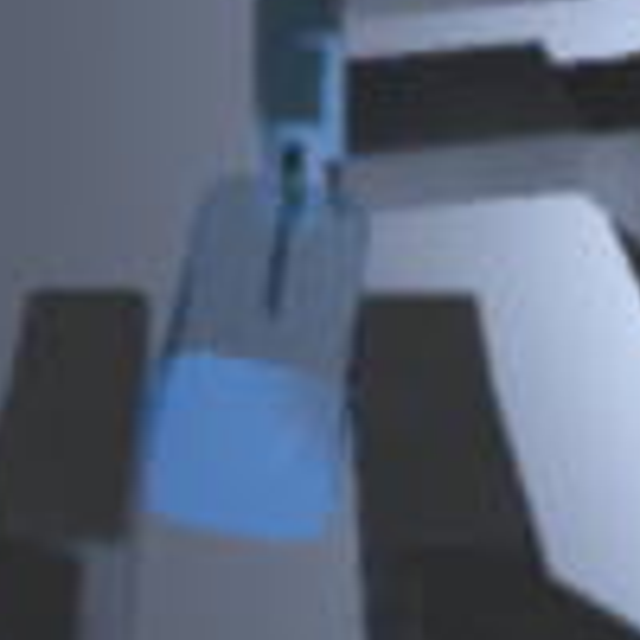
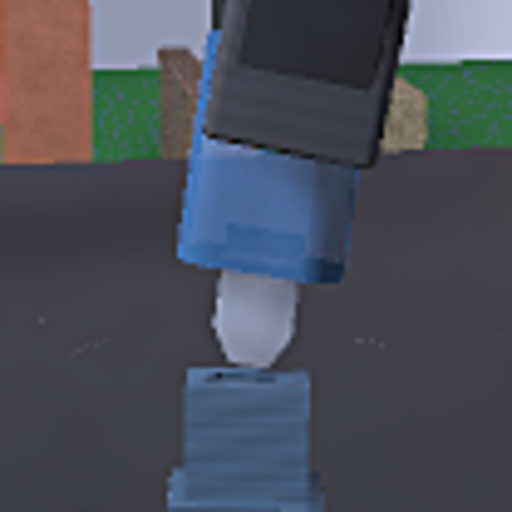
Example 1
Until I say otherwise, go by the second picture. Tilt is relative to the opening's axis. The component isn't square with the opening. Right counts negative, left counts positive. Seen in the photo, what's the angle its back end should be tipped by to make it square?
6°

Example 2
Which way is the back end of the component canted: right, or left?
It's canted right.

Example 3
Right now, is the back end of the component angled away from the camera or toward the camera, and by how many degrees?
Away from the camera, 4 degrees
